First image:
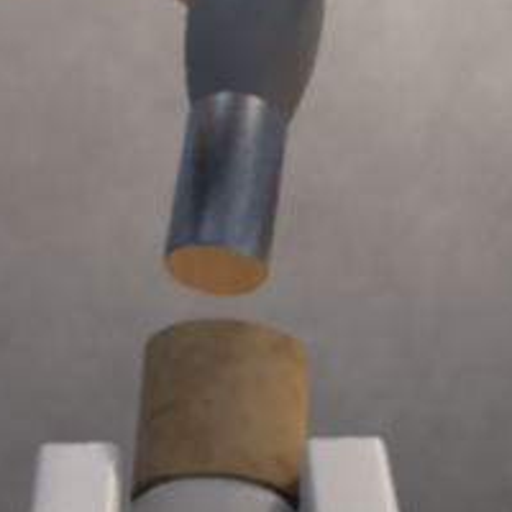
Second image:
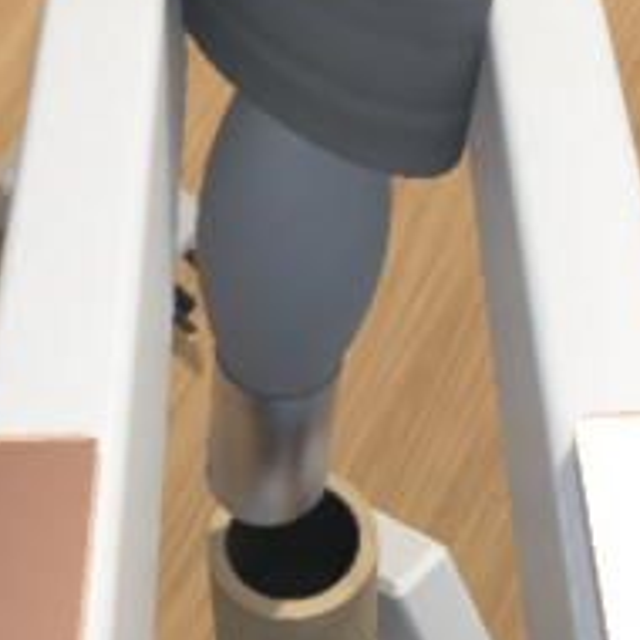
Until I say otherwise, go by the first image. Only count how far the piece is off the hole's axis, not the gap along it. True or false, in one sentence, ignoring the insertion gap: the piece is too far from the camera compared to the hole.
True, it is too far from the camera.

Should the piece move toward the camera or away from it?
toward

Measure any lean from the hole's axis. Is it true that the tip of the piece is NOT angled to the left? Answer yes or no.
no

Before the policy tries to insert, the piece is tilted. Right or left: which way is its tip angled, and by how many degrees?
Left, 4.3 degrees

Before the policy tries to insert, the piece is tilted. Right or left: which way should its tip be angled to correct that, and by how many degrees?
Right, 4.3 degrees

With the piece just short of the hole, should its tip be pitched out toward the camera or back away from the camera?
Out toward the camera

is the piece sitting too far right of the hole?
no

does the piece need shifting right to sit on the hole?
yes

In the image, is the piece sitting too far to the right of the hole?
No
